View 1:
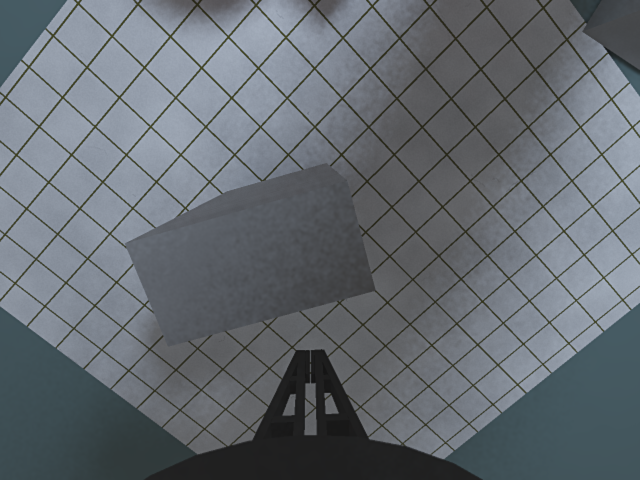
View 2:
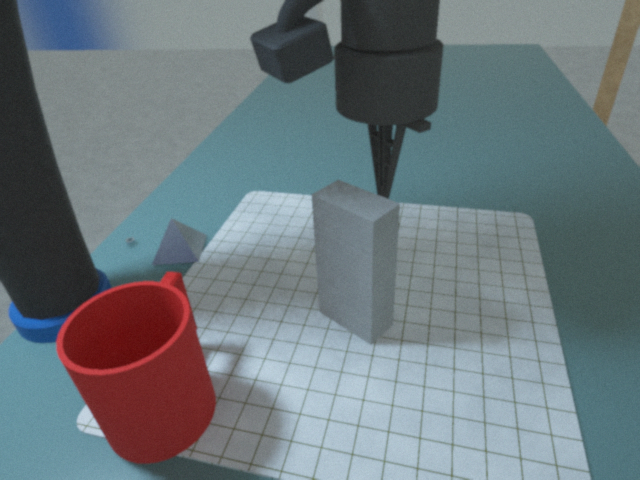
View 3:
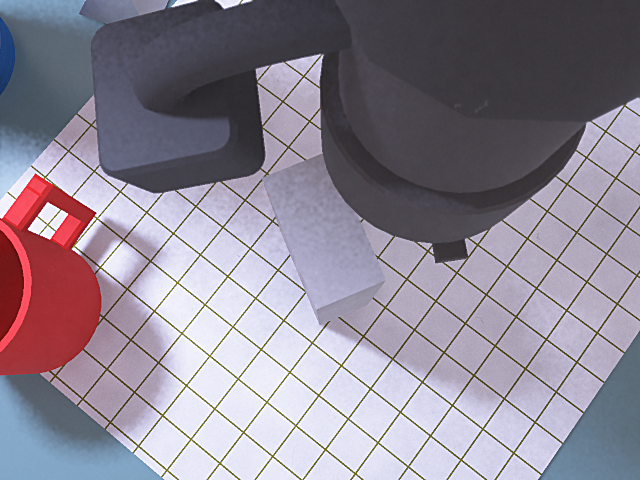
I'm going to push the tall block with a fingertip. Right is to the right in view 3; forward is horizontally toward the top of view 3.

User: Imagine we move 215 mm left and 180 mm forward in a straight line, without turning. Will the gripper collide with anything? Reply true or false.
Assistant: false
